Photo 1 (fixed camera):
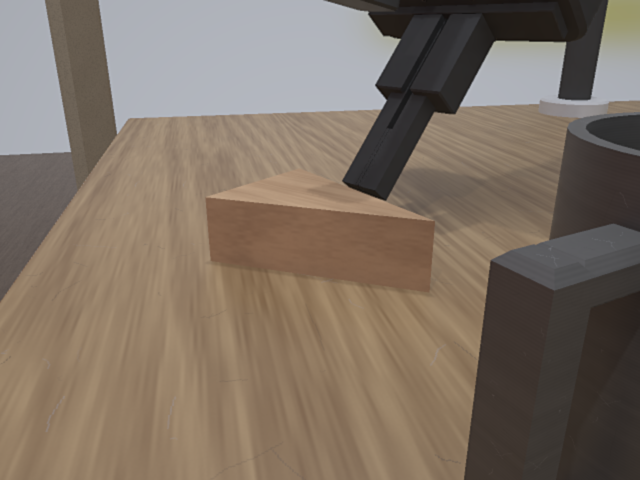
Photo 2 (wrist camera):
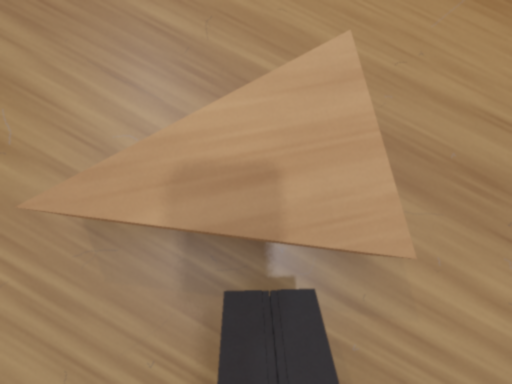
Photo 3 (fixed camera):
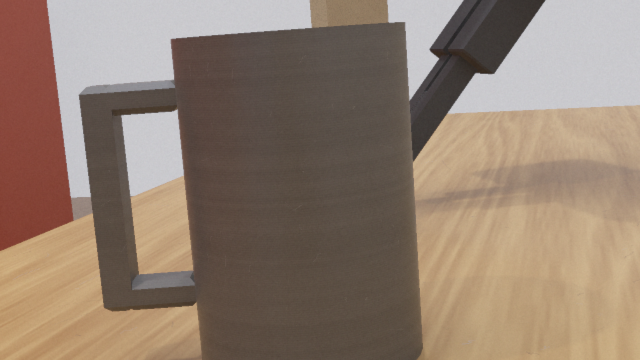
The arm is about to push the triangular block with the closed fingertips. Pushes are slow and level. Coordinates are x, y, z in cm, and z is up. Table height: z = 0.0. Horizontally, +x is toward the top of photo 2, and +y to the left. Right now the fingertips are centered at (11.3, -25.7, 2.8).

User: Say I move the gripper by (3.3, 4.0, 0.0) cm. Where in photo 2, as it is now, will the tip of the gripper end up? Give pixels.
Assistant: (143, 197)

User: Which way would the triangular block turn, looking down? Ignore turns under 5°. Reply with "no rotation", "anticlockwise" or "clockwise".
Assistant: clockwise
